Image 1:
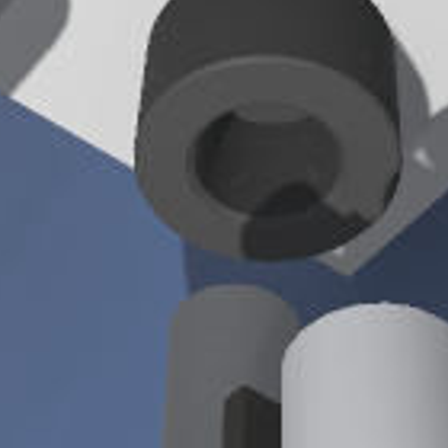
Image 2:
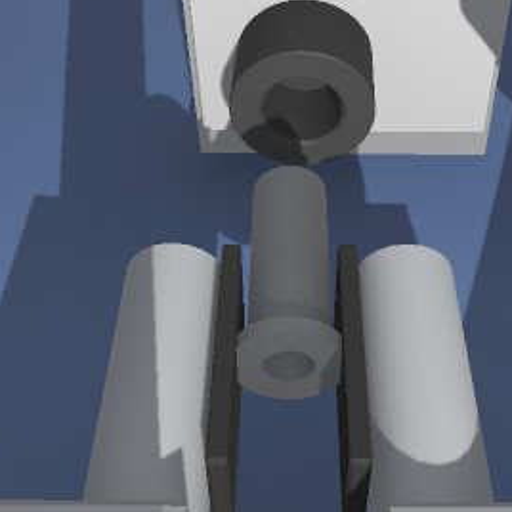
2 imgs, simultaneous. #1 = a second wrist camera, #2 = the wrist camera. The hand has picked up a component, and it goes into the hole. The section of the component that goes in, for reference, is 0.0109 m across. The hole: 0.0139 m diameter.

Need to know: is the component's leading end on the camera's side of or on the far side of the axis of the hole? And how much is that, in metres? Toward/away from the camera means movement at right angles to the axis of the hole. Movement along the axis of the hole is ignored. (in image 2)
Camera's side, 0.0019 m
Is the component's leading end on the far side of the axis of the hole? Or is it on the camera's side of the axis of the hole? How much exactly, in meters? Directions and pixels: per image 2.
Camera's side, 0.0019 m
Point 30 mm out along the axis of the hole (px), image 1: (260, 411)
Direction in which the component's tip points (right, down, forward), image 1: [0.00, -0.65, 0.76]
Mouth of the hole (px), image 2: (301, 112)
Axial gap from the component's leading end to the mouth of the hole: 0.0216 m
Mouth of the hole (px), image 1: (267, 167)
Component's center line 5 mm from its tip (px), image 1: (233, 375)
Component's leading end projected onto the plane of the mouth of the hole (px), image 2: (294, 103)
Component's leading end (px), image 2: (289, 192)
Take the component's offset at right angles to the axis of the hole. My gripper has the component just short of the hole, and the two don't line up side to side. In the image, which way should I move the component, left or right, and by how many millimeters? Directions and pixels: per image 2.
Right, 1.3 mm
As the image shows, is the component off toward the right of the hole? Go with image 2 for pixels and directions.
No
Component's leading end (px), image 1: (234, 331)
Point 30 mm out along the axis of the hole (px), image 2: (296, 242)
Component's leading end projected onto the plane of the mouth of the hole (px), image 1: (242, 165)
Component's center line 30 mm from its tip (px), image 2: (289, 360)
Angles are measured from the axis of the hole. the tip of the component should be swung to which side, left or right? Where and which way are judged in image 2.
right
